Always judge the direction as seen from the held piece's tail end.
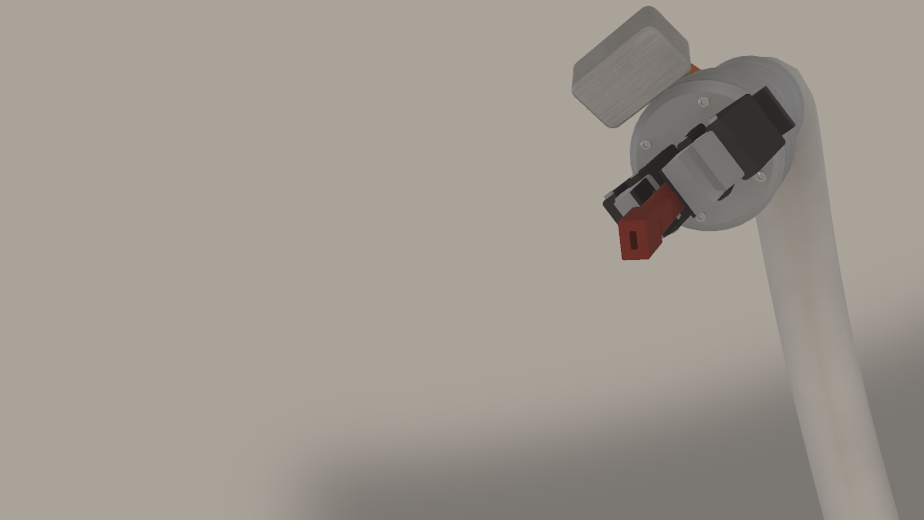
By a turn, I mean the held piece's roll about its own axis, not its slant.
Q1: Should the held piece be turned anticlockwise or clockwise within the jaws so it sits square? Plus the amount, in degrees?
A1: 32° clockwise
